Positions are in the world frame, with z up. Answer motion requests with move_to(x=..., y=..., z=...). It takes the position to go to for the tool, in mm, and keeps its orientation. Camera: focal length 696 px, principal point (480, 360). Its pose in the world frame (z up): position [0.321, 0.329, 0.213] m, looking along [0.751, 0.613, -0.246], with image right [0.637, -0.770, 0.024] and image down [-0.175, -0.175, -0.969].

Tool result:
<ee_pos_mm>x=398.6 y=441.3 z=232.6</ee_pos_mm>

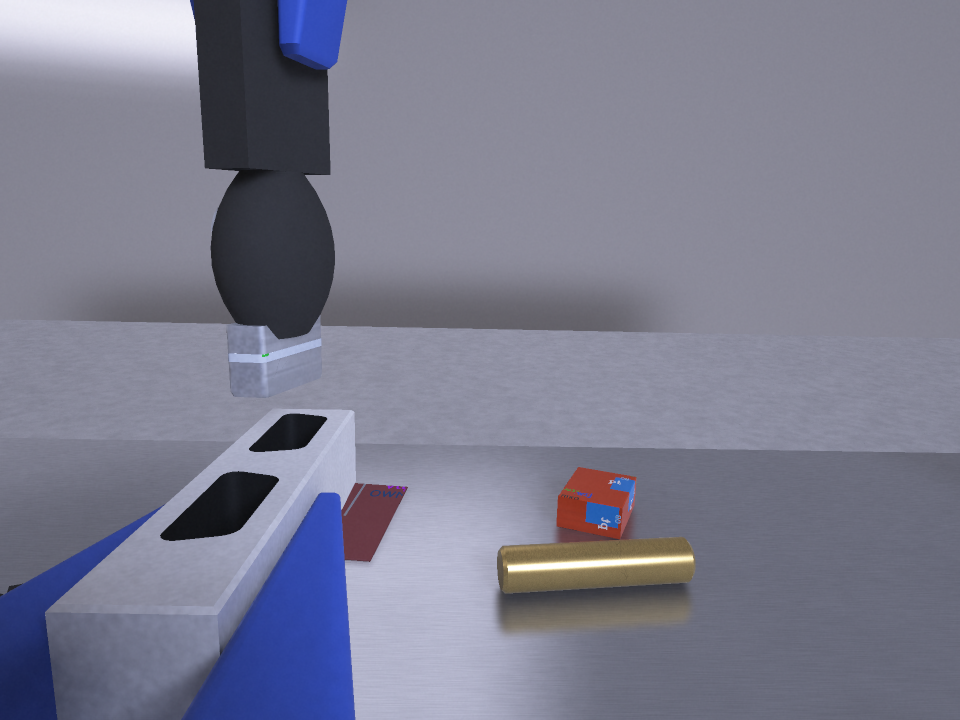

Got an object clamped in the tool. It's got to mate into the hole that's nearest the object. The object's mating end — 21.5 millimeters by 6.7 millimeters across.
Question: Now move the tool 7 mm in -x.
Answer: move_to(x=391.6, y=441.3, z=232.6)

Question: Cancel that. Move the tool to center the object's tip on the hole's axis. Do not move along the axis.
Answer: move_to(x=397.1, y=436.5, z=232.8)
